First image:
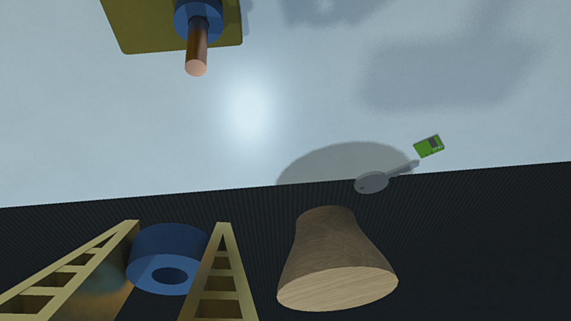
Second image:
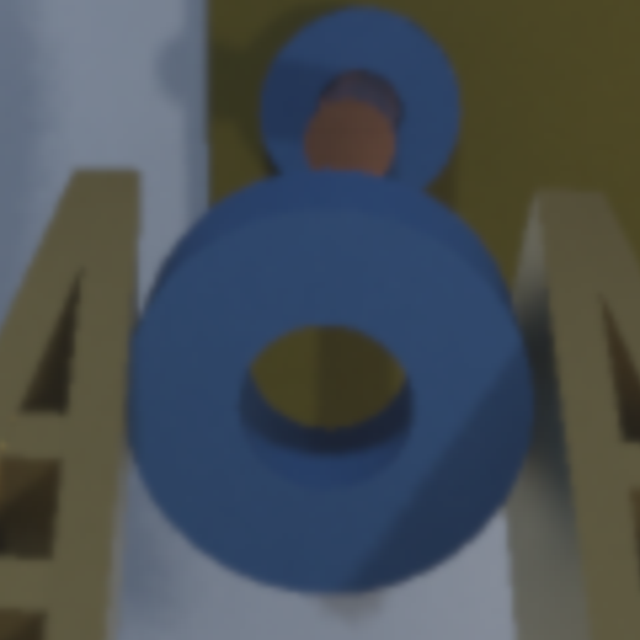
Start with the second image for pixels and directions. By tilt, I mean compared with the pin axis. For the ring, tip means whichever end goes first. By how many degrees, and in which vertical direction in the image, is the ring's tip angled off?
6° up
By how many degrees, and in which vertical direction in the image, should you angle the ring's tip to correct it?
6° down
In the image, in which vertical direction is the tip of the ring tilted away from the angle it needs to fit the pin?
Up
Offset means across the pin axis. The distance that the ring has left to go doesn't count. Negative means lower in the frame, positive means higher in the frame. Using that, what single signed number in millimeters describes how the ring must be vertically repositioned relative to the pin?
+2.7 mm
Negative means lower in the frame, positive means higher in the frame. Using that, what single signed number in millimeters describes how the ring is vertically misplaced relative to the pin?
-2.7 mm
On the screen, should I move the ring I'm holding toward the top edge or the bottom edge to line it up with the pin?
top
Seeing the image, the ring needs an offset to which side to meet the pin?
The left
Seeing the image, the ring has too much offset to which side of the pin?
The right
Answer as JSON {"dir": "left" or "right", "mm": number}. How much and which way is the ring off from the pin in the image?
{"dir": "right", "mm": 1.8}
